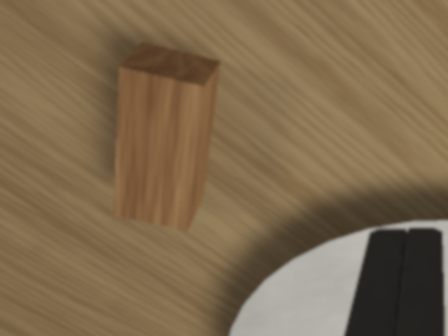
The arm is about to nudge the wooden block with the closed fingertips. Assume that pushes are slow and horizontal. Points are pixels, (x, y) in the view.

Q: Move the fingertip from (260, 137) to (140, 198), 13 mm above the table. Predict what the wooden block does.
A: It slides, and turns clockwise by about 30° (seen from above).
